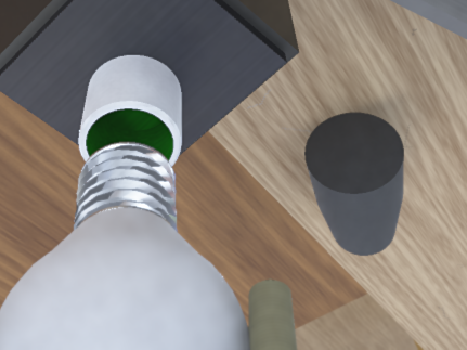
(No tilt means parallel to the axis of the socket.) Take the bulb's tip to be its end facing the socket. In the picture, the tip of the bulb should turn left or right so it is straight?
right

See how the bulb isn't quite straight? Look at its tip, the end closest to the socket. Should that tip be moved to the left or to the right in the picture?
Right

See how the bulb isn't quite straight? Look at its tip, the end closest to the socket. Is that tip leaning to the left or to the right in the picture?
Left

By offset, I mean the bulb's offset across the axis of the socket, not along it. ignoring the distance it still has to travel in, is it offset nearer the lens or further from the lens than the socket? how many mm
nearer the lens, 8 mm
